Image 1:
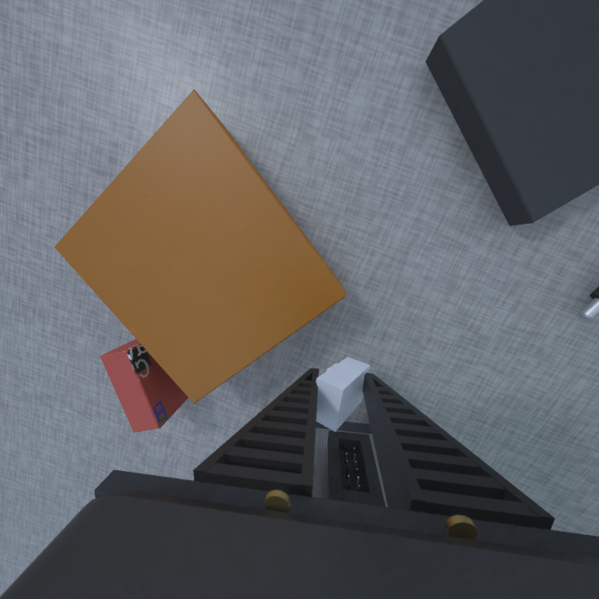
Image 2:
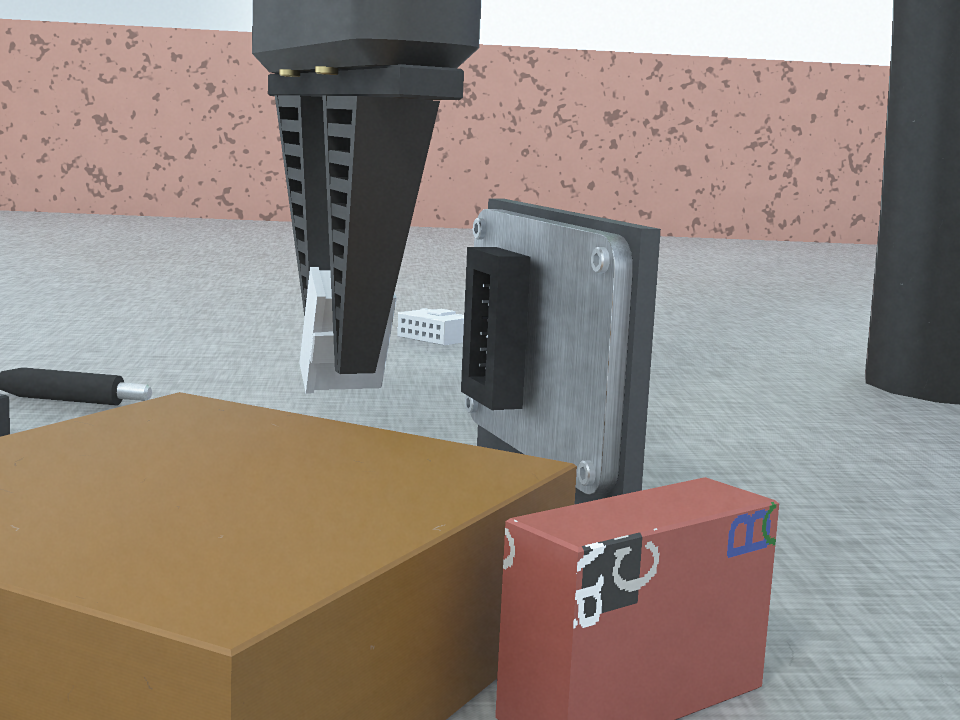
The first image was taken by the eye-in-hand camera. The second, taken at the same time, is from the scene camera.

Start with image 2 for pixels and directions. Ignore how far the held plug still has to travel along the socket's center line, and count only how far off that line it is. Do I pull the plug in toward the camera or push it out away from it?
Push it out away from the camera, 8.7 mm.
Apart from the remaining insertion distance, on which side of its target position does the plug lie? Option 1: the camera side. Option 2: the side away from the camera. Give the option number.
1
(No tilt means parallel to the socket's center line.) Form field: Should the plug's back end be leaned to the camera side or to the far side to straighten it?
The back end should be leaned 5° to the camera side.
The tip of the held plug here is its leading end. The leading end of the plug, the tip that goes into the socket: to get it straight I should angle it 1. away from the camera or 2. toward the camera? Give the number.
1
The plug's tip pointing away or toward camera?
toward
